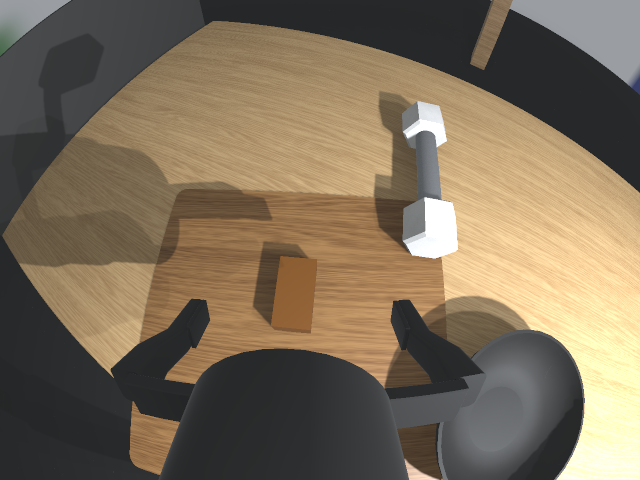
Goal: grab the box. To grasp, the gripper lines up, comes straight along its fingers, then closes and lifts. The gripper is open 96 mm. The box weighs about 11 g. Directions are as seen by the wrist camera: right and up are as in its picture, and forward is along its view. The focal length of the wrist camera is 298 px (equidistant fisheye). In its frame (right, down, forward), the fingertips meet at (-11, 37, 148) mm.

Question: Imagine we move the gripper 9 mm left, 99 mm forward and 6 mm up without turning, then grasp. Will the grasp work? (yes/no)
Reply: yes

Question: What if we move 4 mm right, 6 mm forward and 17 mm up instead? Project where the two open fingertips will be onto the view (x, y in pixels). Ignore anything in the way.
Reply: (218, 276) and (397, 276)

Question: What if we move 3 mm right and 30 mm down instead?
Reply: (218, 362) and (394, 362)
